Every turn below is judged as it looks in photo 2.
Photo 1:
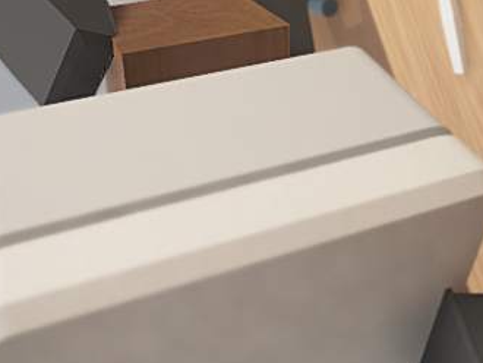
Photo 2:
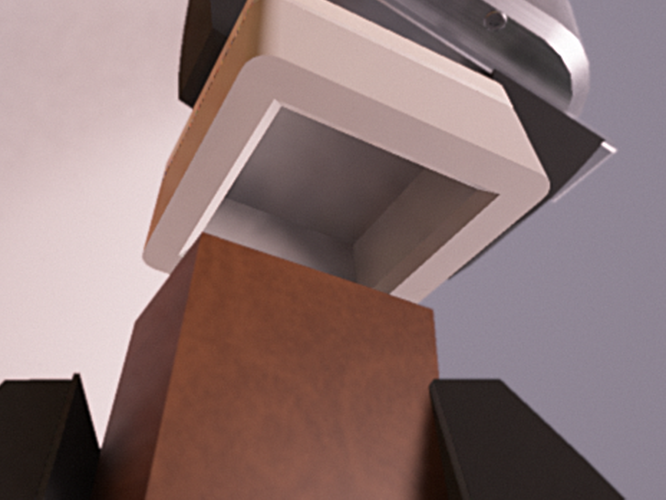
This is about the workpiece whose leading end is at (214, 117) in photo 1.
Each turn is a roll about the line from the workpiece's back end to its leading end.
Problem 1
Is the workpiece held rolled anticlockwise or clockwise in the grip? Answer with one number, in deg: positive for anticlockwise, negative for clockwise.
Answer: -24

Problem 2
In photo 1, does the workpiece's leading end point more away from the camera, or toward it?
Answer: toward

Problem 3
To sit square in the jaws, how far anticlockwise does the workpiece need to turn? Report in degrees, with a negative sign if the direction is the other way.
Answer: 24
